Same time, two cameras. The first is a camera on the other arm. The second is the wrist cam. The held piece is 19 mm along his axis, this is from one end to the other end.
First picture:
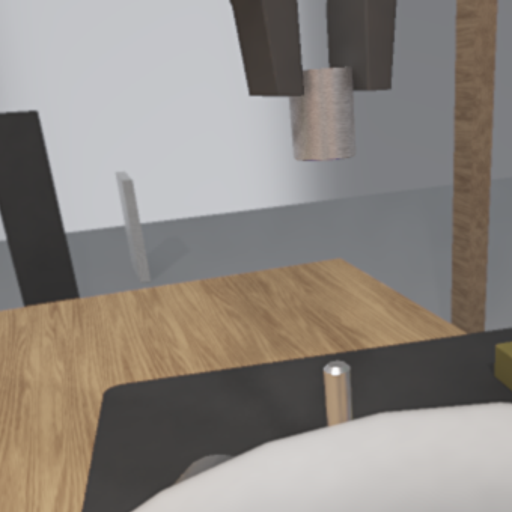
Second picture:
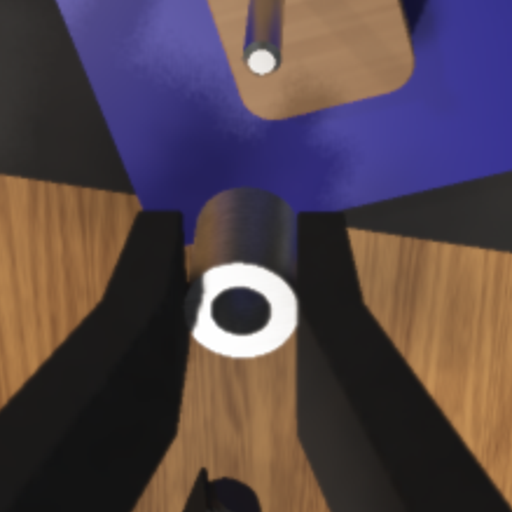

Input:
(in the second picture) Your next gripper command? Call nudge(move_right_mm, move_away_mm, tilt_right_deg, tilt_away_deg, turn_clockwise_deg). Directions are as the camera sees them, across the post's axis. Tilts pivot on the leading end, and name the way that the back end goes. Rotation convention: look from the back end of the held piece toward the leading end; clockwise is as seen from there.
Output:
nudge(0.0, -0.3, 0, 0, 0)
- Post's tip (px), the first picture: (336, 364)
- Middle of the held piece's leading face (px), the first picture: (324, 156)
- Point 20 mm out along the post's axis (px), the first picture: (332, 294)
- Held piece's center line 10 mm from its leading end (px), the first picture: (321, 112)
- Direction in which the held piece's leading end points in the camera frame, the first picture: [0.05, 0.91, 0.41]
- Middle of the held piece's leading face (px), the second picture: (247, 230)
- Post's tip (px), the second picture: (261, 61)
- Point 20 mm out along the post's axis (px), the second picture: (257, 114)
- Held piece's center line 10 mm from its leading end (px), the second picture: (244, 270)
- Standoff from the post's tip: 55 mm
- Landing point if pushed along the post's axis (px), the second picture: (261, 63)
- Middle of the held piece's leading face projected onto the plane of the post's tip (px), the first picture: (337, 364)
